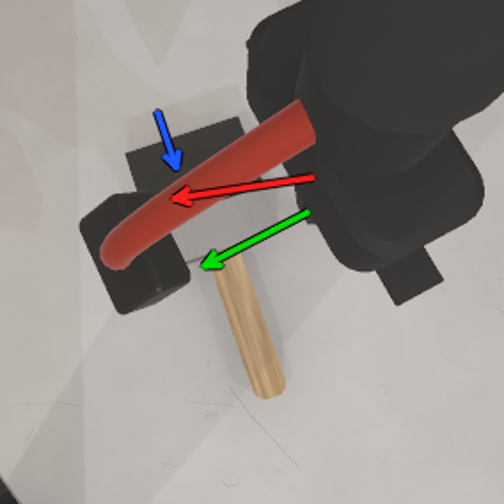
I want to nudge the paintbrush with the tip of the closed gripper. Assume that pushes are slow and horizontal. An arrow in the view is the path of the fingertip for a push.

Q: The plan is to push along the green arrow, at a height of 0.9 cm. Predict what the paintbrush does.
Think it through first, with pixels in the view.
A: The push goes from (307, 212) to (204, 265).
In the view, it goes mostly left.
The center of mass is at (215, 230).
The push's line passes below the center of mass.
Pushing left, below the center of mass, turns it clockwise.
Answer: It slides, and turns clockwise by about 30° (seen from above).
